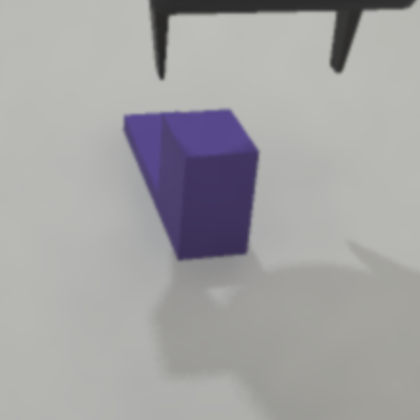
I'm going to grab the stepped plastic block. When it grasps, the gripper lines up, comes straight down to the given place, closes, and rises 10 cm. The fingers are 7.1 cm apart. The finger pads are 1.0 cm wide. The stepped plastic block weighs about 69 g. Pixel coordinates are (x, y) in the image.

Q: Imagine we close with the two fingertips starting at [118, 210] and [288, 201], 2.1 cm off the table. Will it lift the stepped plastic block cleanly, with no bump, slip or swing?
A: Yes
